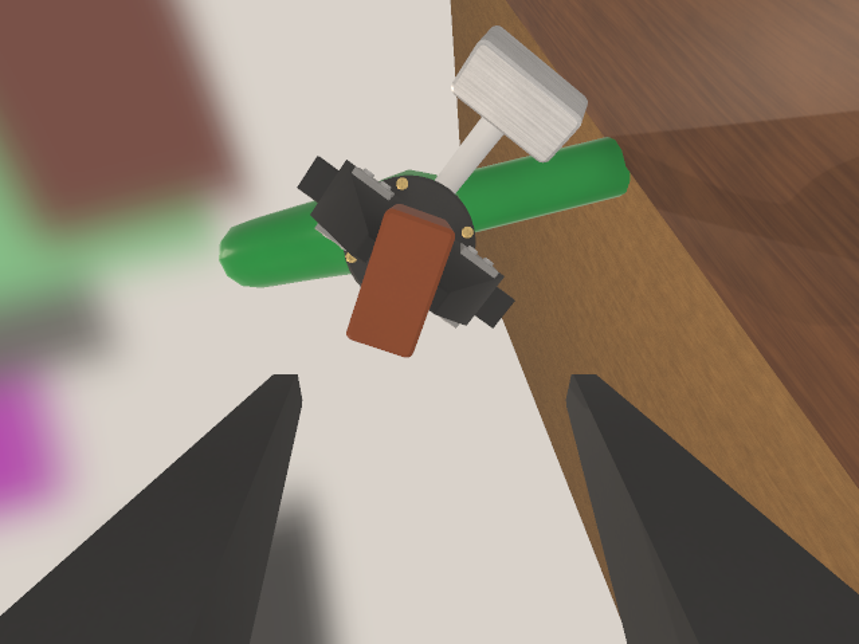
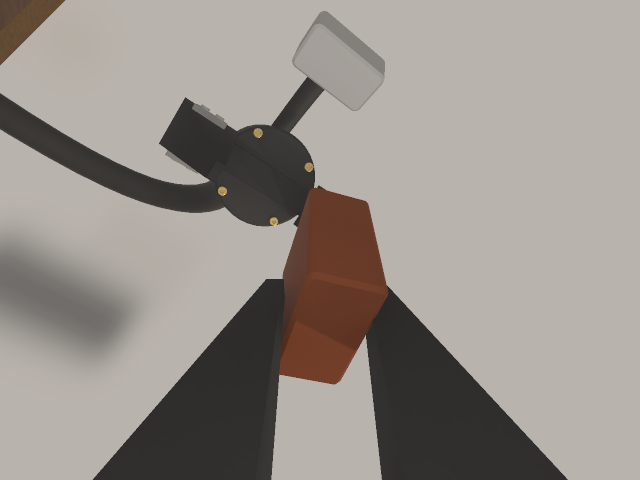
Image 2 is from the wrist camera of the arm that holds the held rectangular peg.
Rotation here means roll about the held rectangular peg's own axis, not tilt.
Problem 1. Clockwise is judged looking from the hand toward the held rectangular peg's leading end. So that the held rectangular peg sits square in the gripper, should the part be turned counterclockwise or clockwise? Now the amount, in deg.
Counterclockwise, 17°

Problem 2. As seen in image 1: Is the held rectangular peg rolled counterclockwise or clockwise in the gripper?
Counterclockwise
